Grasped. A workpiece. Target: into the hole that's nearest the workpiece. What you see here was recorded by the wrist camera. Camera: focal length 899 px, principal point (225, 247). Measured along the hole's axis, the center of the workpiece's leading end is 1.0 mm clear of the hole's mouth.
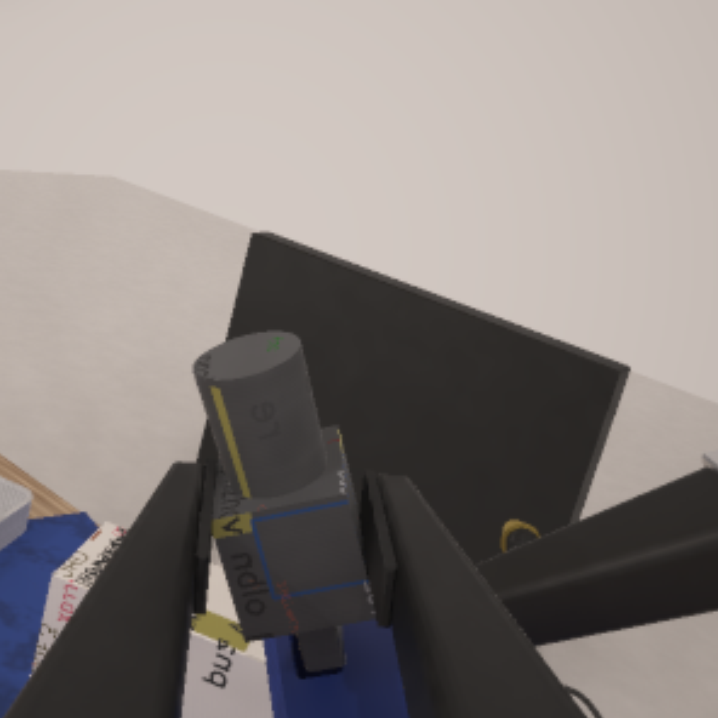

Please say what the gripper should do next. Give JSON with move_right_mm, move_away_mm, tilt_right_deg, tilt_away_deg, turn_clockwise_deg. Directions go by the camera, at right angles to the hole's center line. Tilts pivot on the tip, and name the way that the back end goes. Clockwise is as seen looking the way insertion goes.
{"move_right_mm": -1.6, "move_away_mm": 0.7, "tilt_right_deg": 7, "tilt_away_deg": 1, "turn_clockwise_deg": -7}

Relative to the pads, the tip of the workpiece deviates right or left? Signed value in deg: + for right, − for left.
18

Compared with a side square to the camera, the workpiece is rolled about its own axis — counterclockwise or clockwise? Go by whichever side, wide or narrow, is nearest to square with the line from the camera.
Clockwise

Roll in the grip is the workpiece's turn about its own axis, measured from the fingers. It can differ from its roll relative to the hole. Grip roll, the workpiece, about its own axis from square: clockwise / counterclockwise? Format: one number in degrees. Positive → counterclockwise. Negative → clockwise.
-2
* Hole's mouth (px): (314, 647)
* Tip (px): (325, 643)
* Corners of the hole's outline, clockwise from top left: (288, 625), (329, 619), (342, 671), (298, 678)
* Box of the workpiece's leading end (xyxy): [305, 616, 345, 672]
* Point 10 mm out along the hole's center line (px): (306, 588)
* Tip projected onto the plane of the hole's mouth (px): (325, 649)
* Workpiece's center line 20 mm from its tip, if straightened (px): (309, 521)
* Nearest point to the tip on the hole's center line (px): (313, 641)
